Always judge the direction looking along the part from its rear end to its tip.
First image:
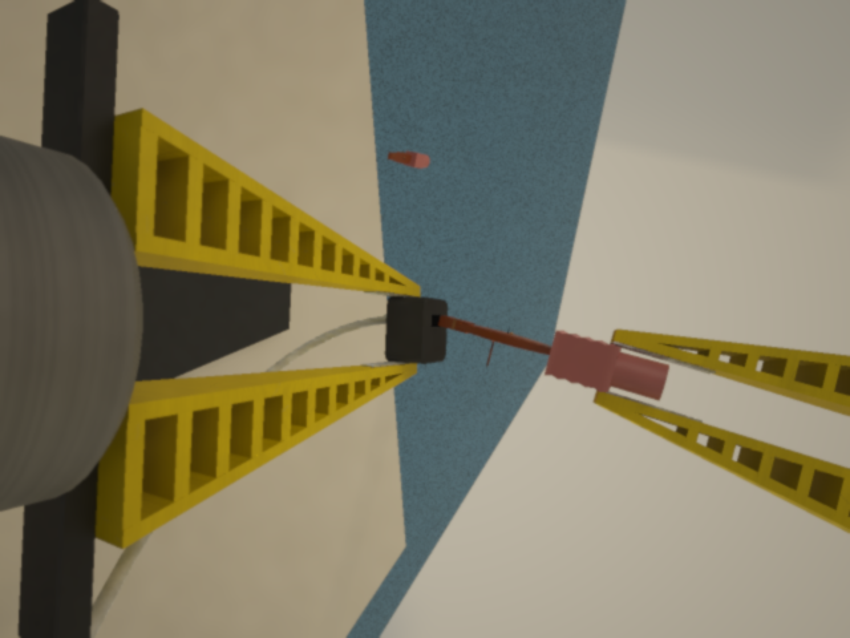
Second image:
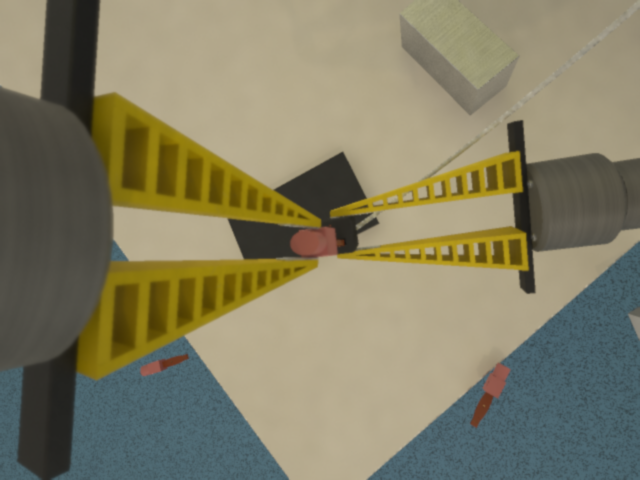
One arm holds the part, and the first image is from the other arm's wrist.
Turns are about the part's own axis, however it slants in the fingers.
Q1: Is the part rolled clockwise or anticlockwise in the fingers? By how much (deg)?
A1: Anticlockwise, 10°

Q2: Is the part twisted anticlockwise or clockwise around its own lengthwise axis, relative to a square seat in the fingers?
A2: Anticlockwise

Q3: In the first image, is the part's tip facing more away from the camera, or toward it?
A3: Away
